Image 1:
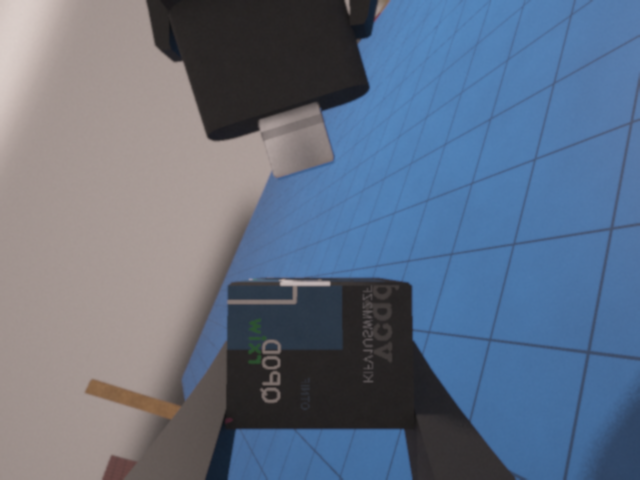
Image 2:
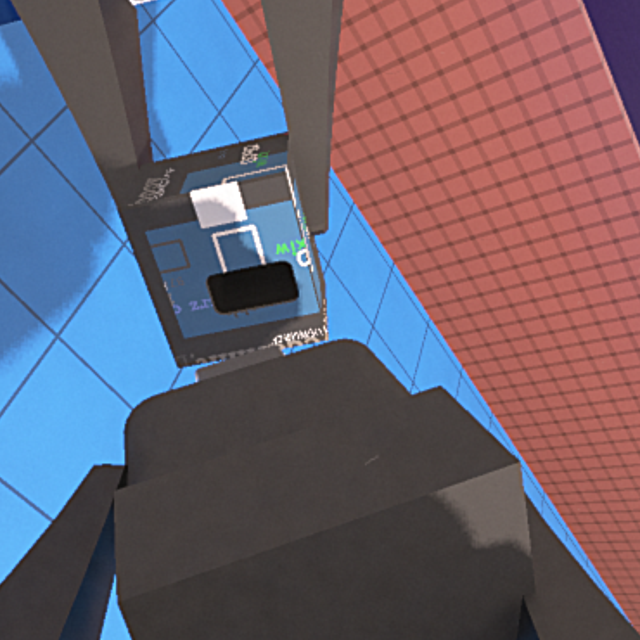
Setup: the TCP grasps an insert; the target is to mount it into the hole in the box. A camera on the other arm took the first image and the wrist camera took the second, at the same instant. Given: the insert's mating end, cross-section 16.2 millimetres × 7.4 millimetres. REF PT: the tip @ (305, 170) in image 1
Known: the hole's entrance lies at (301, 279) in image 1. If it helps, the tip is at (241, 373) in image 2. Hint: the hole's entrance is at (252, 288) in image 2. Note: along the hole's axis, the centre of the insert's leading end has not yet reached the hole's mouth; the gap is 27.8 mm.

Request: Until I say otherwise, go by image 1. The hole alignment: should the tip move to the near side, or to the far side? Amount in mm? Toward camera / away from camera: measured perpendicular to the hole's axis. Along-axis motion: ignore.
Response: Near side, 2.3 mm

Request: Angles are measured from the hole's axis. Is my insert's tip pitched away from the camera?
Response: Yes.

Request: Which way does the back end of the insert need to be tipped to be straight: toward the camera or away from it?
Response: The back end needs to be tipped away from the camera.

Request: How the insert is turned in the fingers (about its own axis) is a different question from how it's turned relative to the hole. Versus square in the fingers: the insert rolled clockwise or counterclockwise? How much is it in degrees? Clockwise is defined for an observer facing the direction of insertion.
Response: Counterclockwise, 13°

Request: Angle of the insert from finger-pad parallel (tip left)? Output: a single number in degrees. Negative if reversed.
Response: -15

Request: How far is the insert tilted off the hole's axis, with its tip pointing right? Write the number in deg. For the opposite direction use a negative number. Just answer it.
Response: 17

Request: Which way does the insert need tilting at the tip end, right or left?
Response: Left
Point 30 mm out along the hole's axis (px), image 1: (301, 160)
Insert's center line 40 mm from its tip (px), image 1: (259, 17)
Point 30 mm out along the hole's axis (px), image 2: (242, 369)
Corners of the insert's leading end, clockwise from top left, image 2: (195, 369), (276, 344), (285, 377), (205, 402)
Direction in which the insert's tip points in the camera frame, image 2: [-0.24, -0.32, 0.92]
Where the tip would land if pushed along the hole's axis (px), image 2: (250, 298)
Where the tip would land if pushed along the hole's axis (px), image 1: (305, 278)
